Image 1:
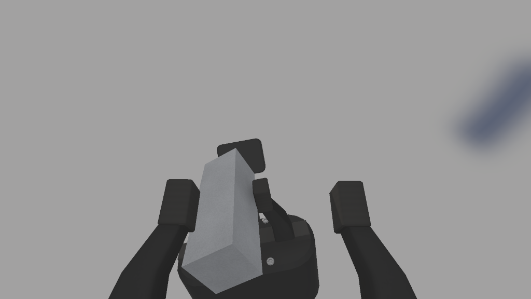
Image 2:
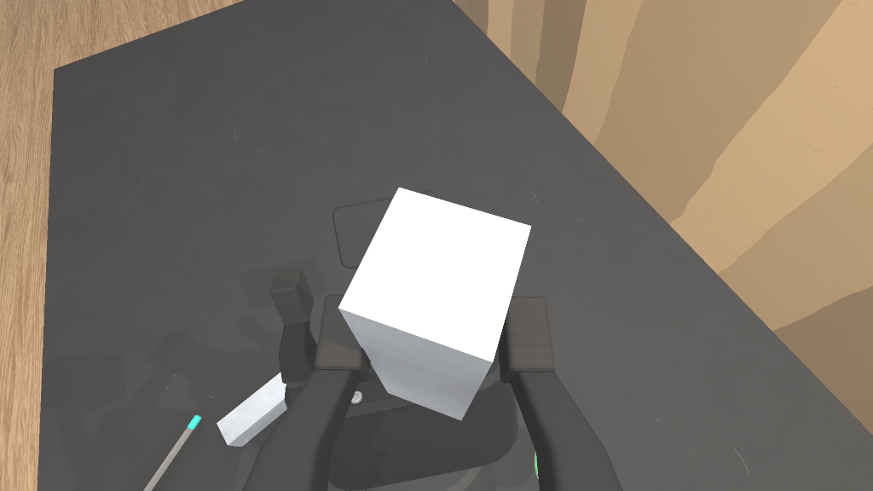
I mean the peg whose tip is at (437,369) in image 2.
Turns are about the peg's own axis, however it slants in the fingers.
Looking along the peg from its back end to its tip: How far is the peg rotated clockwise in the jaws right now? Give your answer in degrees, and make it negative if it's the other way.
19

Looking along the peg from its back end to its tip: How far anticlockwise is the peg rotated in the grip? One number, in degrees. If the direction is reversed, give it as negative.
-19

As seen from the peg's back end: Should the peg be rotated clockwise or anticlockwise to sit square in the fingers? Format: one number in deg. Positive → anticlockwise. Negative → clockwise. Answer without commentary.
19
